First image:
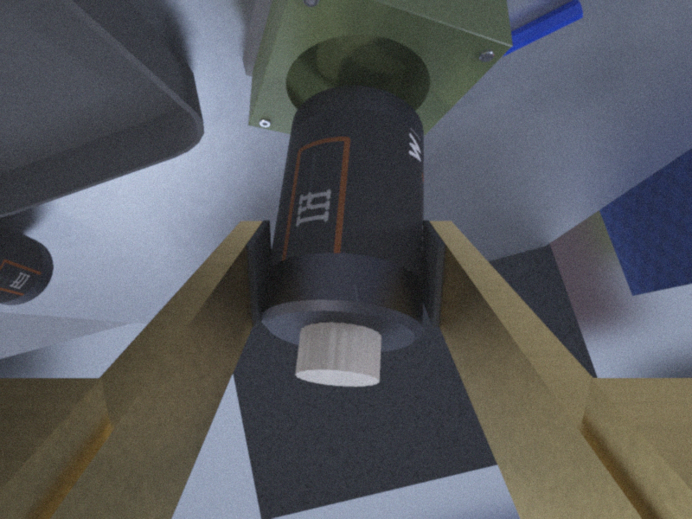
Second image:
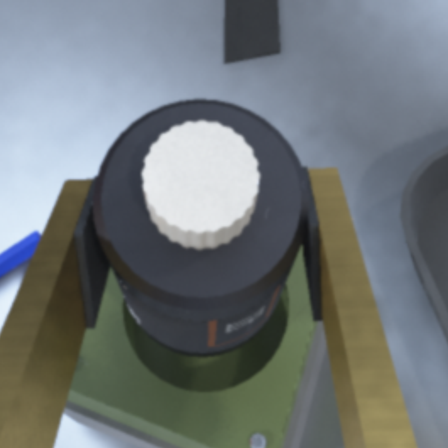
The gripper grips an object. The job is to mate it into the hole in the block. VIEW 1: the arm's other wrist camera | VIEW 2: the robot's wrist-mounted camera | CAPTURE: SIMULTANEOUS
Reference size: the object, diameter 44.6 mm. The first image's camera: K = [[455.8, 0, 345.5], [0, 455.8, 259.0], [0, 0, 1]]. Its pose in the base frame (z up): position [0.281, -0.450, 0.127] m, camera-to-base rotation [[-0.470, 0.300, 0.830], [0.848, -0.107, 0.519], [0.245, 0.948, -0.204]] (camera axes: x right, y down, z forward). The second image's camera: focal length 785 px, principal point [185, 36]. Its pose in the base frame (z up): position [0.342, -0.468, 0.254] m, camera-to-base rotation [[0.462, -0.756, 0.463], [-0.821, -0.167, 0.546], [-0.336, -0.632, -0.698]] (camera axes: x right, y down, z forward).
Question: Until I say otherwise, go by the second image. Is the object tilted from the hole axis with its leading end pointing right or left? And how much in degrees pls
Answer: Left, 3 degrees
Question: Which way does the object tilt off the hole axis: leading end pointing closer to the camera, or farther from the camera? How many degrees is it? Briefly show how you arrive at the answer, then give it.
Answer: If it were straight, the object would be seen about 20° from end-on
It's seen about 13° from end-on
Its back end leans 20 - 13 = 7° closer to the camera, so its leading end points farther from the camera
Answer: Farther, 7 degrees
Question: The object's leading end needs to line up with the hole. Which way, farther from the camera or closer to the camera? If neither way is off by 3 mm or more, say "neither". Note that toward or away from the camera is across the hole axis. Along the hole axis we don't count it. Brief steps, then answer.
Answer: The second image: leading end at [201, 274], hole at [205, 302]
The first image: leading end at [357, 131], hole at [357, 89]
Let g be the gap along the axis, d the offset away from the second image's camera, and s the offset to the right in the second image
s ≈ 0.7 mm
In the second image it looks 7.8 mm out along the axis: 0.31 g + 0.95 d = 7.8
In the first image it looks 13.2 mm out along the axis: 0.79 g + 0.61 d + 0.11 s = 13.2
Solving: g = 13.7 mm, d = 3.7 mm
Answer: Closer
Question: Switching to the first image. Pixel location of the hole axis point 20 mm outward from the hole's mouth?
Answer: [358, 140]
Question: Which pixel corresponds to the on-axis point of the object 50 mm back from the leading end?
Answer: [346, 264]
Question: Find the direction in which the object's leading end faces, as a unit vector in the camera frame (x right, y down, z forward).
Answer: [0.08, -0.90, 0.42]
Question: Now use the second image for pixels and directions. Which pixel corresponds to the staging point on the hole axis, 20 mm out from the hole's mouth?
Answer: [199, 279]
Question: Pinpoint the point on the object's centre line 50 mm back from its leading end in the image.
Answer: [201, 224]
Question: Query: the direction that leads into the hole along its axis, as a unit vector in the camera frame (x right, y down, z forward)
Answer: [0.09, 0.59, 0.80]
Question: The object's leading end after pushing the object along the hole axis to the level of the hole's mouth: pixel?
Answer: [205, 290]
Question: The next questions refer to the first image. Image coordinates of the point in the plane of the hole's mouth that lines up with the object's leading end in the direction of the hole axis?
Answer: [357, 96]
